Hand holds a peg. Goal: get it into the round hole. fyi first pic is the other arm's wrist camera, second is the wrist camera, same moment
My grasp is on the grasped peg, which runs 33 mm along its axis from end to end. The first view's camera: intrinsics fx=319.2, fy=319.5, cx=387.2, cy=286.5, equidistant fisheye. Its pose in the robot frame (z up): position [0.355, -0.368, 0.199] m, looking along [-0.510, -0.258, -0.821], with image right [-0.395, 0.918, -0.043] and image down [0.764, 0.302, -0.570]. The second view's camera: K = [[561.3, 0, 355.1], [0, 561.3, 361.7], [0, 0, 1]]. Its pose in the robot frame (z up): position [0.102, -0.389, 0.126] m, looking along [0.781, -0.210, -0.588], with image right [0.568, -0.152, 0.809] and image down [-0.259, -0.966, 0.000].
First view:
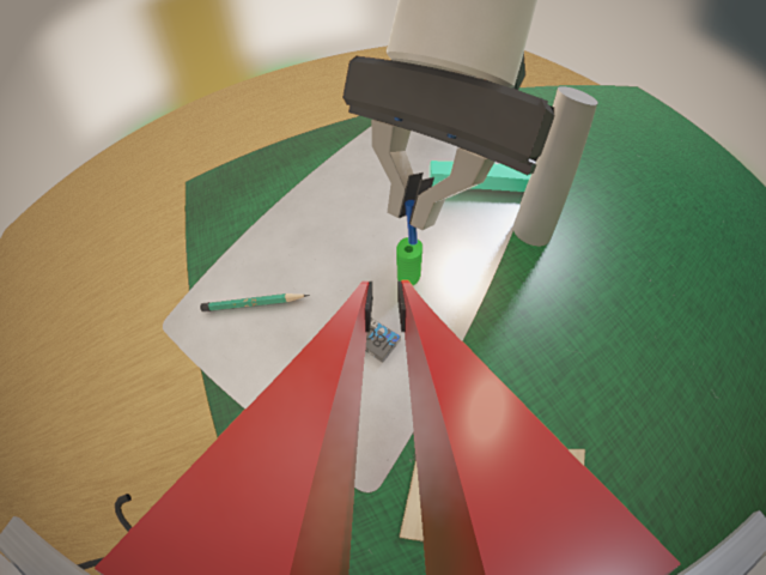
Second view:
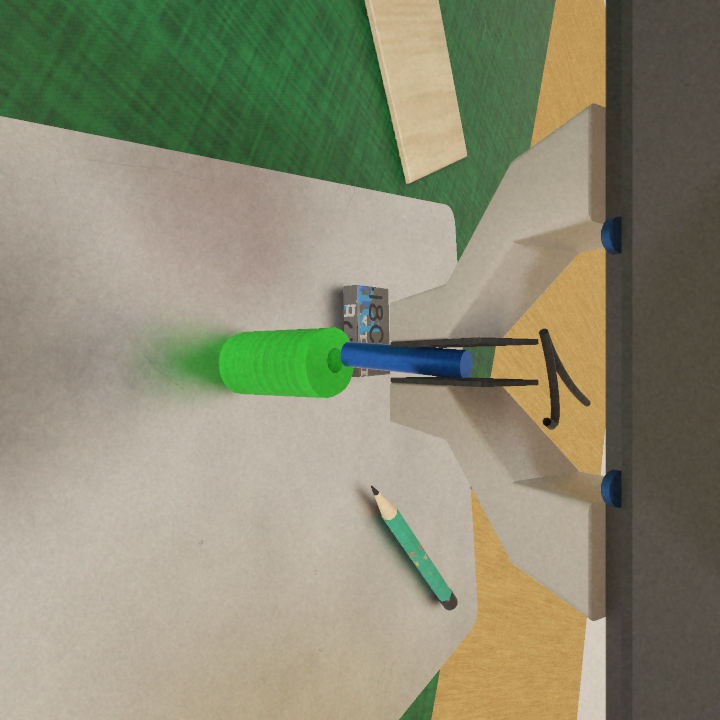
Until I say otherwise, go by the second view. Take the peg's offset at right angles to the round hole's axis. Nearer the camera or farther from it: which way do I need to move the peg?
Farther from it.
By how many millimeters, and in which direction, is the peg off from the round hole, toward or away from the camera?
3 mm toward the camera
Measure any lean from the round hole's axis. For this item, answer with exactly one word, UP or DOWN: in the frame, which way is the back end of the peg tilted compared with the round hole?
DOWN
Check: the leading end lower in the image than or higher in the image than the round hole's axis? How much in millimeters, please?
higher, 2 mm
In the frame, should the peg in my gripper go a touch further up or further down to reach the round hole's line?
down
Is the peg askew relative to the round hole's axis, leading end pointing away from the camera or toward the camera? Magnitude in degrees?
0°
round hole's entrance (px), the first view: [408, 249]
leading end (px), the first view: [413, 241]
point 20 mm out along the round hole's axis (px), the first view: [409, 228]
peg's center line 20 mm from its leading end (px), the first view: [411, 219]
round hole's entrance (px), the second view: [335, 360]
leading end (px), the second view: [348, 354]
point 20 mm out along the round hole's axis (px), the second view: [398, 360]
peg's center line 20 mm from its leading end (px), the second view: [415, 360]
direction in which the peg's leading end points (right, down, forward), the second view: [-0.81, -0.08, 0.59]
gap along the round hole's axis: 6 mm
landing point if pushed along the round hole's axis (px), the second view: [329, 354]
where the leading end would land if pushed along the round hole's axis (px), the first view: [412, 248]
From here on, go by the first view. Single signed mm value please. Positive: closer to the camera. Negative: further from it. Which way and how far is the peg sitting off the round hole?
-1
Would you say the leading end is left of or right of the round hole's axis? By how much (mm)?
right, 3 mm
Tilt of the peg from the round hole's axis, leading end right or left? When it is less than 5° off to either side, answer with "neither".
neither
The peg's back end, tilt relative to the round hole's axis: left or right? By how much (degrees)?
left, 4°
